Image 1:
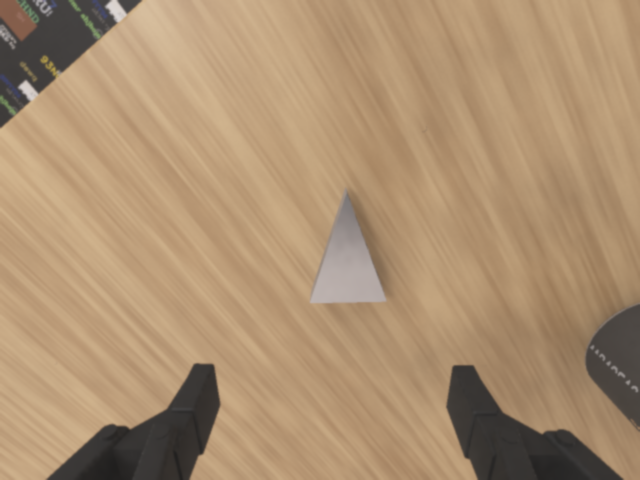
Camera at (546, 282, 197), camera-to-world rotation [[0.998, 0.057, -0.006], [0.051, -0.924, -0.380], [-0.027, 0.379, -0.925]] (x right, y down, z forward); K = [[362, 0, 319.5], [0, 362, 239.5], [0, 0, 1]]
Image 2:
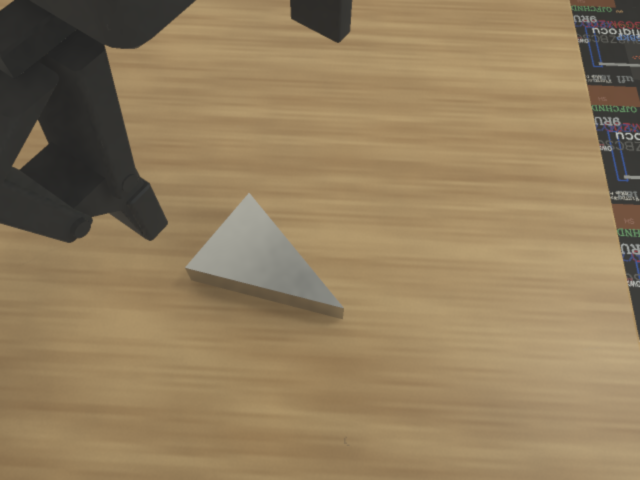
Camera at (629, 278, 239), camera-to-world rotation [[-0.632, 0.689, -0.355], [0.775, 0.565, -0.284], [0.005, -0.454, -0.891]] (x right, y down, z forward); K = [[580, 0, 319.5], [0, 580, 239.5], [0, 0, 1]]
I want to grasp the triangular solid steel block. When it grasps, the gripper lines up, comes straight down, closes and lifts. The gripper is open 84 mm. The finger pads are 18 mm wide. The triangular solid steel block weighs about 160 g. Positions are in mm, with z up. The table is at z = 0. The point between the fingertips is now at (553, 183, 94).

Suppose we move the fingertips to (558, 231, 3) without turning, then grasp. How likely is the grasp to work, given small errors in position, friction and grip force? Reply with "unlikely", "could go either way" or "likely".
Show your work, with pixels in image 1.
Open fingertips: (268, 193) and (422, 192)
Their height above the table: 3 mm
Way in: clear.
The fingers overlap it by 11 mm from their tips.
Width at the pads: 7 mm
Once gripped, the pads press on it about 20° from head-on.
Weight: about 160 g
Center of mass: (347, 263), 38 mm horizontally from the middle of where it's gripped
The pads can hold that.
Answer: likely
